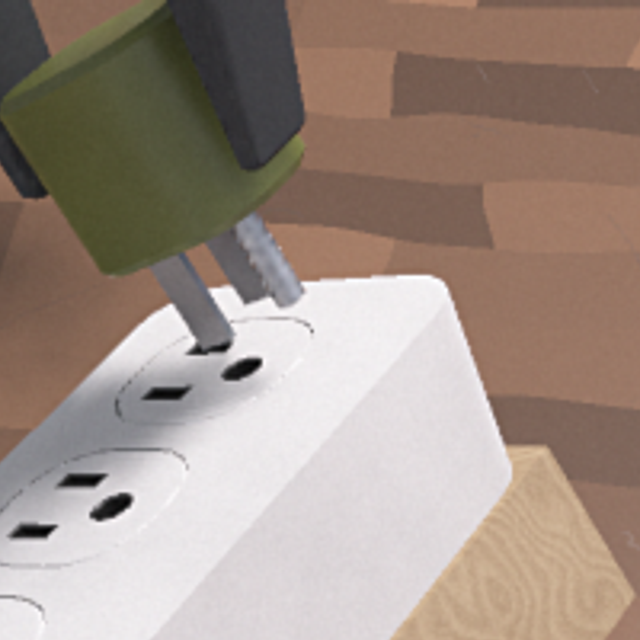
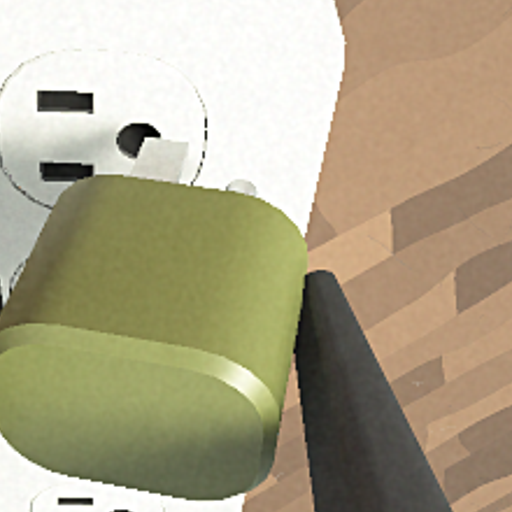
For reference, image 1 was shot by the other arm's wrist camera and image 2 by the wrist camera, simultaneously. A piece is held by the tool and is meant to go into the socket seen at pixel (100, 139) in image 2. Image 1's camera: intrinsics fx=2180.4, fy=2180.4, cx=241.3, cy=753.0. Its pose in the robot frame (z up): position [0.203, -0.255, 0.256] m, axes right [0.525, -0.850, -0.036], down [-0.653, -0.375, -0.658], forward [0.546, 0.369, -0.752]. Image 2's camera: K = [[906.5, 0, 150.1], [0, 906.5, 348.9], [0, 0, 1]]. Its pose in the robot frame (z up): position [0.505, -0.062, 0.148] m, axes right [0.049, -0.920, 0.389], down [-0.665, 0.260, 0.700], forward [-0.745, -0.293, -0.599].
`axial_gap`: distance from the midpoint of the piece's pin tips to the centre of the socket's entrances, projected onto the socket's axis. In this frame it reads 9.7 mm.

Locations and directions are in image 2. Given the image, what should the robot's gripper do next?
Swing the piece's tail end 13.2° to the right, pivoting on its leading end. Roll it 2.8° clockwise, as seen from its tail end. Move the piece 15.0 mm to the left and 0.9 mm nearer to the camera. Then guide it straight in.
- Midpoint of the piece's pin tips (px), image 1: [265, 312]
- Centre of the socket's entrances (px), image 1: [213, 369]
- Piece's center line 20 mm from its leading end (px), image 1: [193, 197]
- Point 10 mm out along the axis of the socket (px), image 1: [188, 314]
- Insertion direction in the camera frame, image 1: [0.36, 0.75, 0.55]
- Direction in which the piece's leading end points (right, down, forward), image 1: [0.53, 0.76, 0.38]
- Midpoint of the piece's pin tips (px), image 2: [202, 184]
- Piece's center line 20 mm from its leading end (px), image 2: [172, 275]
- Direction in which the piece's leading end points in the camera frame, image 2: [0.23, -0.71, 0.66]
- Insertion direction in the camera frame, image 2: [0.00, -0.75, 0.67]
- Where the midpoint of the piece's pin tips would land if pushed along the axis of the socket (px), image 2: [199, 144]
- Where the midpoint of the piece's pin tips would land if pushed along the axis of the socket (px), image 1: [288, 368]
